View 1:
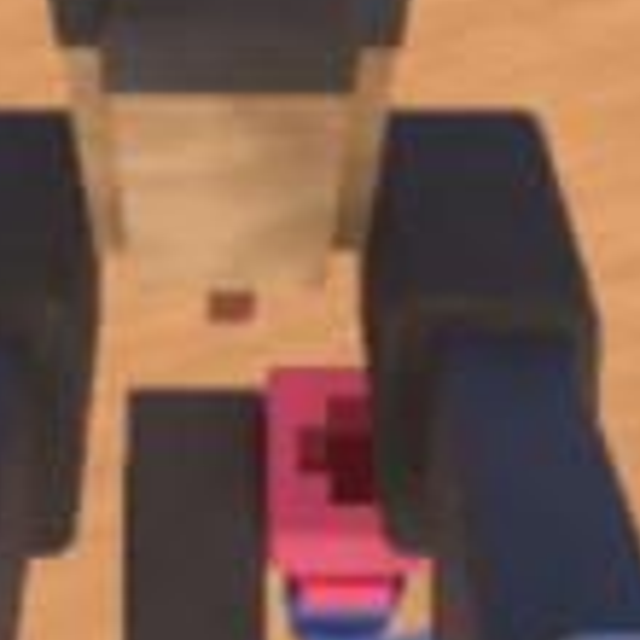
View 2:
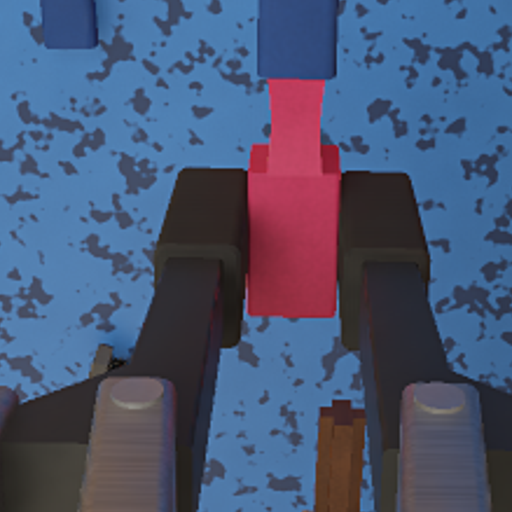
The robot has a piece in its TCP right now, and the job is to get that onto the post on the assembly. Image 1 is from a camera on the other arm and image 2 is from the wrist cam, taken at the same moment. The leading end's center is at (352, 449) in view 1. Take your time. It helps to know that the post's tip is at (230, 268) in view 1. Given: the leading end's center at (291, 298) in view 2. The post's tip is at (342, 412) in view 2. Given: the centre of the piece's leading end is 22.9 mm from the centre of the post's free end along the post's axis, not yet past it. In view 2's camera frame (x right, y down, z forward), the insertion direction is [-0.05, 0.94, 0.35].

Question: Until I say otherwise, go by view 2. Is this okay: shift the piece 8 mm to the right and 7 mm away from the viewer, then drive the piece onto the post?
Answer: Yes. It's already straight, so go ahead.
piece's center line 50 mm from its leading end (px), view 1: (340, 544)
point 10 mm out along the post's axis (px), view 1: (230, 305)
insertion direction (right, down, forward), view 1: [0.00, -0.34, -0.94]
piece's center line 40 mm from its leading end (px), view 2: (297, 17)
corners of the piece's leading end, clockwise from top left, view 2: (250, 279), (333, 281), (336, 319), (246, 317)
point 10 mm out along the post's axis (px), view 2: (346, 355)
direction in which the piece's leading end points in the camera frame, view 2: [-0.03, 0.95, 0.32]
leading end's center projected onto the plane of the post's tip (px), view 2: (285, 437)
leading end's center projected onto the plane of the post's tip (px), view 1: (367, 380)
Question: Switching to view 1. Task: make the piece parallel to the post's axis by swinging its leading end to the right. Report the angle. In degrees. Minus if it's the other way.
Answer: 1
